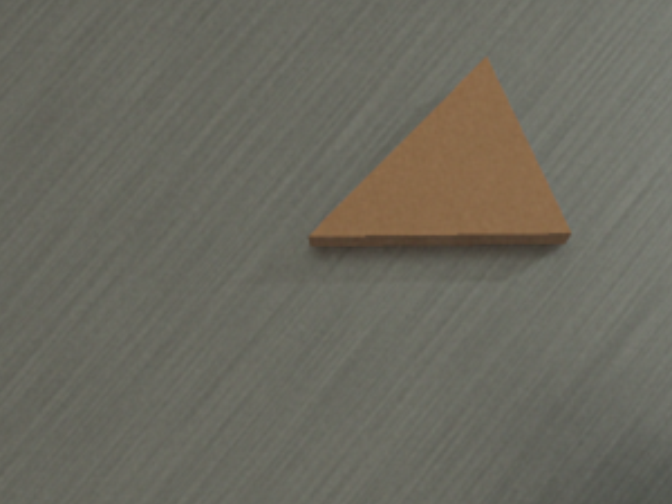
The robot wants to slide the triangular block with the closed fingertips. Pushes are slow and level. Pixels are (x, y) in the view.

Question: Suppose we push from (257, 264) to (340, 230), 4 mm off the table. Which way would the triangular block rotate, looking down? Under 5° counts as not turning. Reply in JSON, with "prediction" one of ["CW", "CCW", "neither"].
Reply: {"prediction": "neither"}
